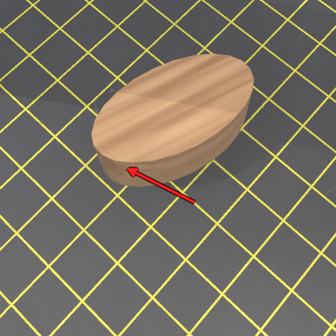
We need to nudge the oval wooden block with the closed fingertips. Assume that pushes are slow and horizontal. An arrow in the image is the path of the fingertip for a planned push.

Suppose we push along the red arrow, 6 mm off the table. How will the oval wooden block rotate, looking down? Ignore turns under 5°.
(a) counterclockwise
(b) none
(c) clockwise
c
